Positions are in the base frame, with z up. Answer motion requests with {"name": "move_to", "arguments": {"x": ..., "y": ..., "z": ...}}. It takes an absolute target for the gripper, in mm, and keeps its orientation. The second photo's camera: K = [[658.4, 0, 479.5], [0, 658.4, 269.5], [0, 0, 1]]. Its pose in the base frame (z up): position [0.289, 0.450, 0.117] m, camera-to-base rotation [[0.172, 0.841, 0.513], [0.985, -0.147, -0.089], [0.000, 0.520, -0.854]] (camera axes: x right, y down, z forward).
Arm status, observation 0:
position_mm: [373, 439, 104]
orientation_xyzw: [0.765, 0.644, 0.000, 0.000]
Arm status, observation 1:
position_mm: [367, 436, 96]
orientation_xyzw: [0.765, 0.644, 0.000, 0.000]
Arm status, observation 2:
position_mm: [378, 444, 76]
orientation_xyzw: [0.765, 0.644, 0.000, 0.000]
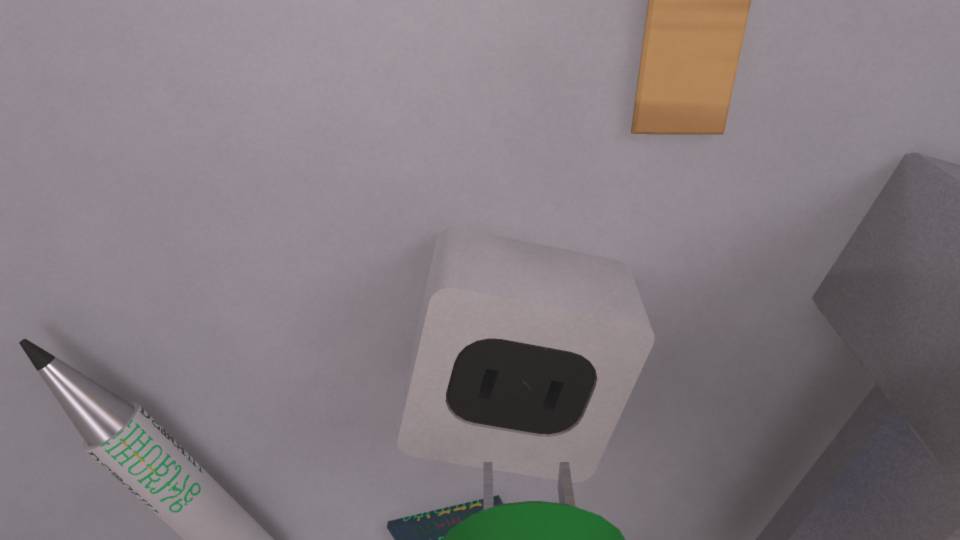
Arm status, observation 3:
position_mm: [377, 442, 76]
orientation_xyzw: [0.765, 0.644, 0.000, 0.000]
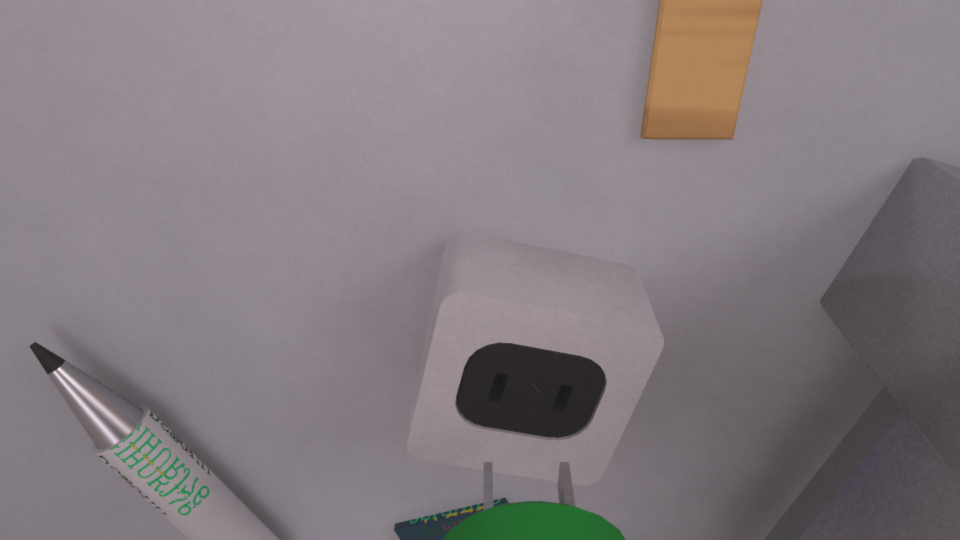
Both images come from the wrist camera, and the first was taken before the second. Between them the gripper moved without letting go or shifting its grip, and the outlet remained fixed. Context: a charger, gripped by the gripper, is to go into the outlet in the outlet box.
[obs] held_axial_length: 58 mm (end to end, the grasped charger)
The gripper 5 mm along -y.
{"name": "move_to", "arguments": {"x": 377, "y": 437, "z": 76}}
